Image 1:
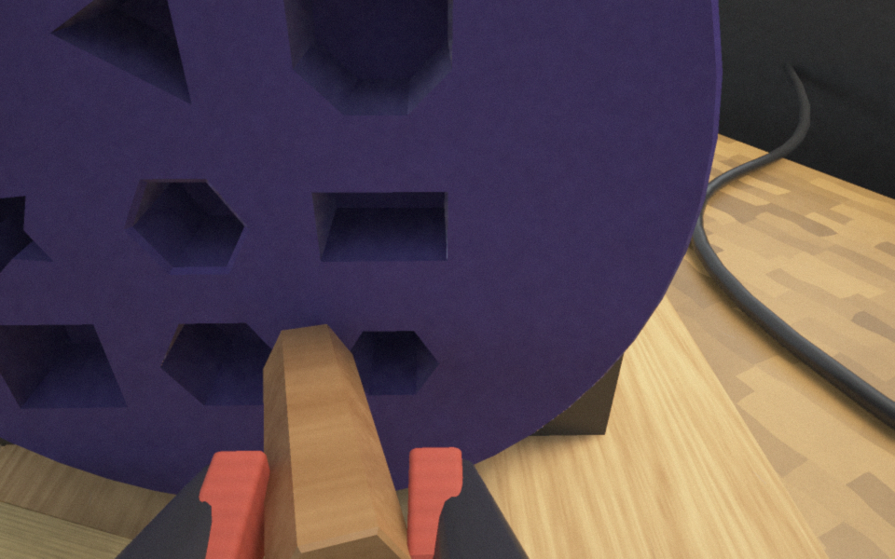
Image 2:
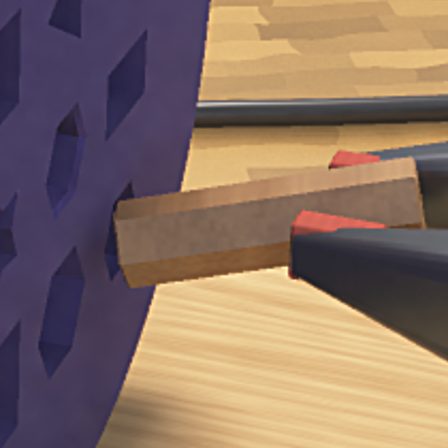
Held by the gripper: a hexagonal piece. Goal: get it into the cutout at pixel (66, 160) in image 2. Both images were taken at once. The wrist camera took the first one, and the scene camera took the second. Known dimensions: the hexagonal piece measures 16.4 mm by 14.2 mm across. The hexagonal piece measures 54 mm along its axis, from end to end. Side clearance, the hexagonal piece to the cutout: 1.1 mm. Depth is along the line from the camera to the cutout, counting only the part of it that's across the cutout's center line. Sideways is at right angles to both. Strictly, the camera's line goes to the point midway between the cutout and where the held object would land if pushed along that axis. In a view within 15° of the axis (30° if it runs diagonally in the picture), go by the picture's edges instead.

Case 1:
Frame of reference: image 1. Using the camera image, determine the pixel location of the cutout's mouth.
(186, 229)

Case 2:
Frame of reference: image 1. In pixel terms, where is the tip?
(308, 360)

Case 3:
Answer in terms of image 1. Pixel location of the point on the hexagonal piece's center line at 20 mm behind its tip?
(317, 417)

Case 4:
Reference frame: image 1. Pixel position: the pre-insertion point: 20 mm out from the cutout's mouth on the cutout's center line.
(138, 297)

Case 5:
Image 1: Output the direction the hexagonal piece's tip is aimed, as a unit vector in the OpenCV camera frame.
[-0.29, -0.33, 0.90]

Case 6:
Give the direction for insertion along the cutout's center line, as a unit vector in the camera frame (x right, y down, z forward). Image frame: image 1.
[-0.03, -0.55, 0.83]

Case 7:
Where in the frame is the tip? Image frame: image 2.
(121, 245)

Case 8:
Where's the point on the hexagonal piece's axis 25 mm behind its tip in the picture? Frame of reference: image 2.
(257, 225)

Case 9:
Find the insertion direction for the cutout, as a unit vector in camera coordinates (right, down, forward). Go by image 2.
[-0.88, -0.19, 0.43]

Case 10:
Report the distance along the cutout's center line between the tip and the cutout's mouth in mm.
4.9 mm

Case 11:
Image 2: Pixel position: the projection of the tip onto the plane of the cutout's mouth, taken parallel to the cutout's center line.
(96, 240)

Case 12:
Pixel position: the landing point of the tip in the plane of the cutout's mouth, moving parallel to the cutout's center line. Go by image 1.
(312, 343)

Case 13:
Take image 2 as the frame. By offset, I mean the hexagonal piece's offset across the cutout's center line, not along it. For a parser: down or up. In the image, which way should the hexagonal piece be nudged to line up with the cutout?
up

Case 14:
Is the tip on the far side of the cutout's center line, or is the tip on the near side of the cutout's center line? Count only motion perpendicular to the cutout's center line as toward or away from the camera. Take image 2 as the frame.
Far side

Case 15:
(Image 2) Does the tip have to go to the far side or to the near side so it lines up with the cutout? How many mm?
28.6 mm to the near side

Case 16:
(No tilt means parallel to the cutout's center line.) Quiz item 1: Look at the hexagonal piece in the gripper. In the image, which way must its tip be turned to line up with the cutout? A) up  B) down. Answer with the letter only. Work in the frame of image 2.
A

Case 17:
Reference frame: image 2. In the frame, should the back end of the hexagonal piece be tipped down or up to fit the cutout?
down

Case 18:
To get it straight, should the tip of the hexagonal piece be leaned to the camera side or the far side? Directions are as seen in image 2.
Lean it 6.8° to the far side.

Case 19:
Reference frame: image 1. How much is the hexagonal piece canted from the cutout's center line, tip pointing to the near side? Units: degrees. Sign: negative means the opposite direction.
-18.9

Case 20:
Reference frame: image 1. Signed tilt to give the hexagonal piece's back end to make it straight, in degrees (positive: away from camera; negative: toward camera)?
+18.9°

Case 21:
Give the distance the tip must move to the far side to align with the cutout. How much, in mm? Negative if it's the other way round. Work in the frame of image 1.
-14.0

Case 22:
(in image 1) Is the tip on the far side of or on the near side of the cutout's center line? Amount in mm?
14.0 mm to the far side
